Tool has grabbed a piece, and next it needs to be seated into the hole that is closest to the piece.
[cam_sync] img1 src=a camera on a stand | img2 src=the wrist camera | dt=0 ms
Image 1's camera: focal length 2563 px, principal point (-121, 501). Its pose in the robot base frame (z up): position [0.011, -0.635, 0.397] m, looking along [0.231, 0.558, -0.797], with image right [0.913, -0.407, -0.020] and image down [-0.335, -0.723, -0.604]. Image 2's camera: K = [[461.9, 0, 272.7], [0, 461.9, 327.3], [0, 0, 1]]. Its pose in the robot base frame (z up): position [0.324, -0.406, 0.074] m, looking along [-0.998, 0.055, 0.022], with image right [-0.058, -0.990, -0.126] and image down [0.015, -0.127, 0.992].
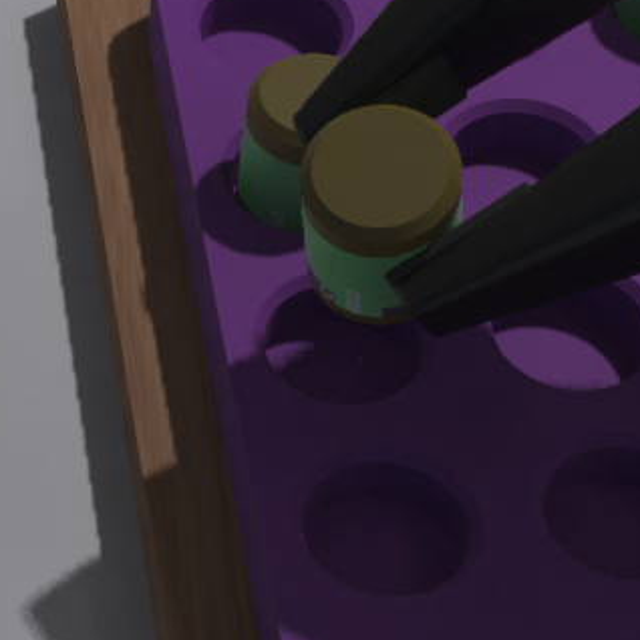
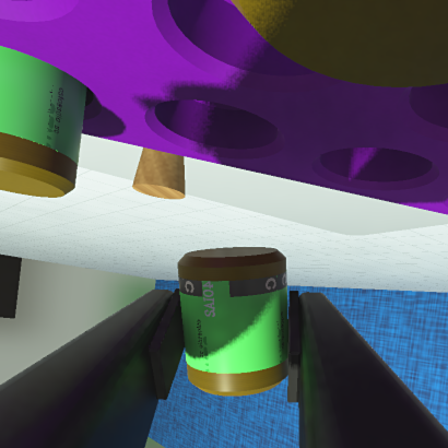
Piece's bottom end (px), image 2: (231, 251)
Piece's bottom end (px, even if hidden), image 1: (383, 262)
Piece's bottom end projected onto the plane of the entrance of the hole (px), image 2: (245, 137)
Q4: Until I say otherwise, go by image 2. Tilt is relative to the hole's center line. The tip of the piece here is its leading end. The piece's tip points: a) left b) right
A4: a
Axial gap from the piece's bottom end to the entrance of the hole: 27.8 mm
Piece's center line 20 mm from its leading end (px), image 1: (381, 207)
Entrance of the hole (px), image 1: (344, 336)
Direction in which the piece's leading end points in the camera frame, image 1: [0.19, 0.39, 0.90]
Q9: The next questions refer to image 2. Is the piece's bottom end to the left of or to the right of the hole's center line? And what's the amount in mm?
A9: 7.2 mm right
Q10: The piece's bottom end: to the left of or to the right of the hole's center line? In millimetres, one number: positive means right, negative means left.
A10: 7.2
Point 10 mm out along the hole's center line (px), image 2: (211, 174)
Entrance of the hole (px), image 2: (216, 133)
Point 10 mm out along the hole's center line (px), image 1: (351, 301)
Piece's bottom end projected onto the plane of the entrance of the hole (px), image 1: (362, 364)
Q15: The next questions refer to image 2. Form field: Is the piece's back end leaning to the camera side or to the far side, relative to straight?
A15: The back end leans 12.9° to the far side.
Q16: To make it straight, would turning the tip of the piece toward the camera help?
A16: No
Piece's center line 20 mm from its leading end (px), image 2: (236, 330)
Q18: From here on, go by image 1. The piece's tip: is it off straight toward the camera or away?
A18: Away, by 15.8°.
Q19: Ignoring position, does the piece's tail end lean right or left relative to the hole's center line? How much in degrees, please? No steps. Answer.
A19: 6.1° left
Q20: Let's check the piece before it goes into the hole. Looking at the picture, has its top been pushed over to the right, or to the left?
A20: Left
